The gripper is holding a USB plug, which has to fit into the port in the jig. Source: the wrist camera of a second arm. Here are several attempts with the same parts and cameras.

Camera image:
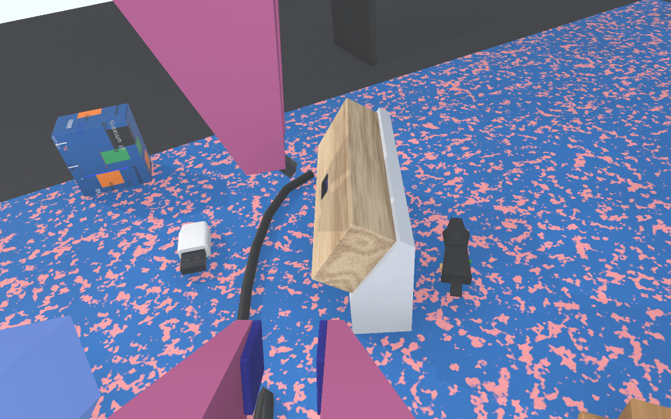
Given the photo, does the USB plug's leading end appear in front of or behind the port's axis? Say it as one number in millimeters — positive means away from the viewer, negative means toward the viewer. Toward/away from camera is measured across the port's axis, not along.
2.0
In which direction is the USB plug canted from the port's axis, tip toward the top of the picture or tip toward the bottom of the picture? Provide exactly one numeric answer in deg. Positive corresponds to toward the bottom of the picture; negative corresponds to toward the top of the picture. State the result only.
13
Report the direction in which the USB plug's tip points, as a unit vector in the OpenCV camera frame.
[0.78, 0.55, 0.29]
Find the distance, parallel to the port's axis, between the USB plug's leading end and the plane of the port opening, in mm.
15.6 mm

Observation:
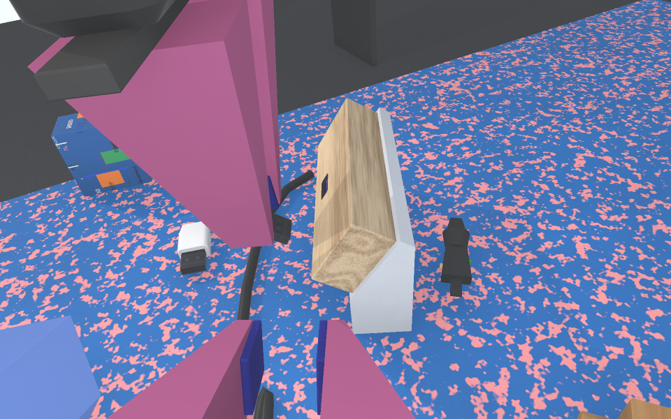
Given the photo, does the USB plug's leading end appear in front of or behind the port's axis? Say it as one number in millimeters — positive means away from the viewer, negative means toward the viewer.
-9.8
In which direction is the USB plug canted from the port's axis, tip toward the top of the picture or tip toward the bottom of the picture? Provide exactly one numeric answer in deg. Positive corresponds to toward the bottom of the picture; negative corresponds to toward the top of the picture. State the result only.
0
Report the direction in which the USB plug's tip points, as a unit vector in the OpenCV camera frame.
[0.88, 0.35, 0.31]
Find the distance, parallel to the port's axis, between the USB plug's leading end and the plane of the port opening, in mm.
9.7 mm

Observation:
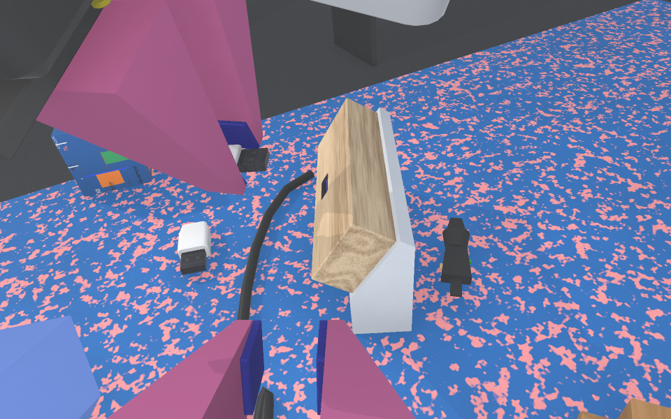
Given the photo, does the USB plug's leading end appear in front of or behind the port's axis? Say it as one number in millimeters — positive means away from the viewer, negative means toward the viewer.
-0.8
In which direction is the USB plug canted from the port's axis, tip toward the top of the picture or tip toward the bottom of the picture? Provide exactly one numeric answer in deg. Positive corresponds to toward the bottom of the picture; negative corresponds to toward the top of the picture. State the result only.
-26
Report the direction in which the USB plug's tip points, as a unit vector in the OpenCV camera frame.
[1.00, -0.06, -0.06]
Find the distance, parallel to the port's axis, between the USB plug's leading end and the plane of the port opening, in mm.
29.0 mm

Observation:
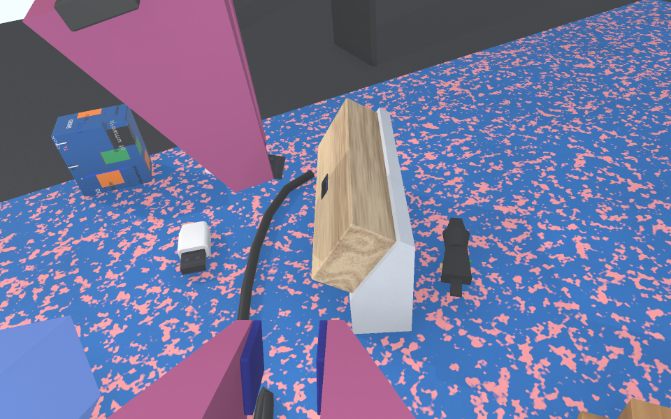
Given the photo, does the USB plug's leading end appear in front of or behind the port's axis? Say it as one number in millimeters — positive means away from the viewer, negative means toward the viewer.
-2.7
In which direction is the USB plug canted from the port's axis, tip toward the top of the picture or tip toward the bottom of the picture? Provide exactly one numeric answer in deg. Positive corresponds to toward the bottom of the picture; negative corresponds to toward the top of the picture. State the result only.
-15
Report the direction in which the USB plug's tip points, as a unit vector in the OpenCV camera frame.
[0.99, 0.13, 0.08]
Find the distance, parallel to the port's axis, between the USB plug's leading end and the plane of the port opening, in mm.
21.1 mm

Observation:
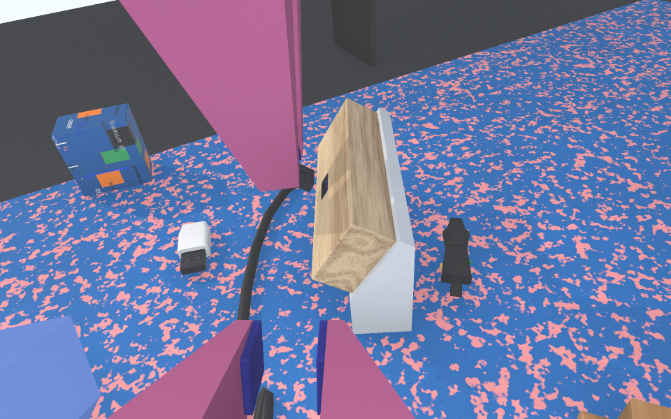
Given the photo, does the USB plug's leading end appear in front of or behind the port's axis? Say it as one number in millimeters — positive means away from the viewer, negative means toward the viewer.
0.0
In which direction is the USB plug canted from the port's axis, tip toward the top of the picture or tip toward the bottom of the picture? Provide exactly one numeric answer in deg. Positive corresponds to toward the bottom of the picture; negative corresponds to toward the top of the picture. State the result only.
0
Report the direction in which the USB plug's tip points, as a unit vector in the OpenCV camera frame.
[0.88, 0.35, 0.31]
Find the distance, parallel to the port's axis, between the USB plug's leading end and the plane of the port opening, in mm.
6.4 mm

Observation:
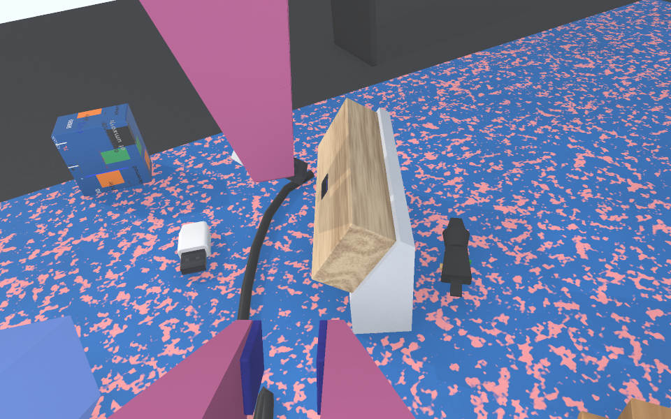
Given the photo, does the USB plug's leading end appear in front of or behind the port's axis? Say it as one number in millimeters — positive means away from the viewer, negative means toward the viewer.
-1.0
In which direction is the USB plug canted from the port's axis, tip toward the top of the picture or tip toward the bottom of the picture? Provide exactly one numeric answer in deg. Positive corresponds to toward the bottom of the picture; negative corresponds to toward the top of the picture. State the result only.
1
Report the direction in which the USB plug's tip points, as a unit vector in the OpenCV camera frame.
[0.89, 0.37, 0.27]
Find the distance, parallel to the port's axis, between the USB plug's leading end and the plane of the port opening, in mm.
10.9 mm

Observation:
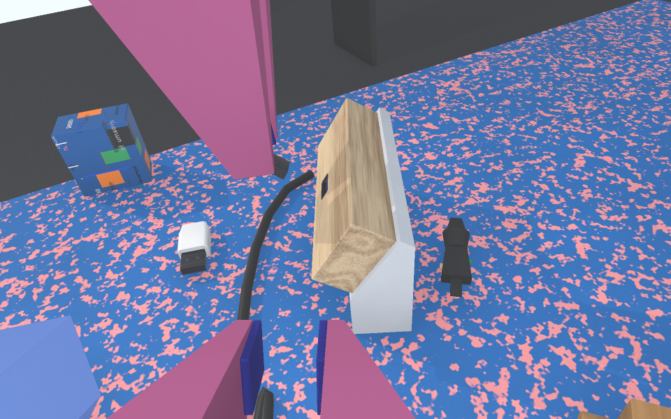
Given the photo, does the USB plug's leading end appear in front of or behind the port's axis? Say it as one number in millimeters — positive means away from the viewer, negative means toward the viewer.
0.0
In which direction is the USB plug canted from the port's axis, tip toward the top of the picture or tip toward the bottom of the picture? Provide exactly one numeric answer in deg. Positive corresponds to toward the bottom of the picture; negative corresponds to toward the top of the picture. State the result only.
3
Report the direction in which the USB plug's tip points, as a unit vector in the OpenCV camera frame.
[0.88, 0.42, 0.24]
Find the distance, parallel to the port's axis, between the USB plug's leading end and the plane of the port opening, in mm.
18.9 mm

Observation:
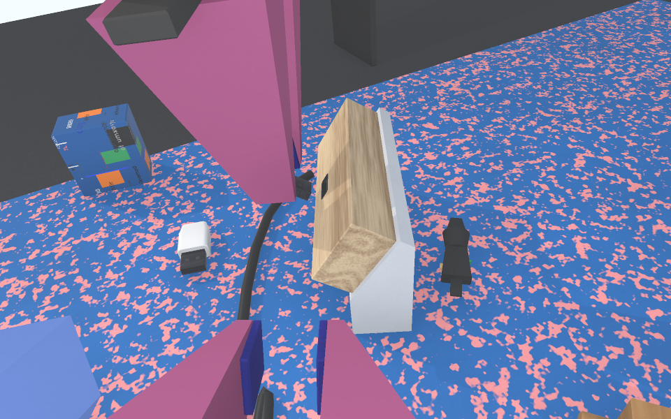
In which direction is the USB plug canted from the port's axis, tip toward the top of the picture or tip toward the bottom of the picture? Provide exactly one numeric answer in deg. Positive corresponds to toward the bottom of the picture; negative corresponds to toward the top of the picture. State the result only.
-1
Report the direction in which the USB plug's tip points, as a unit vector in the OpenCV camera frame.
[0.91, 0.36, 0.22]
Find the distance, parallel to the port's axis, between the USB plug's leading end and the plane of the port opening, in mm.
5.7 mm
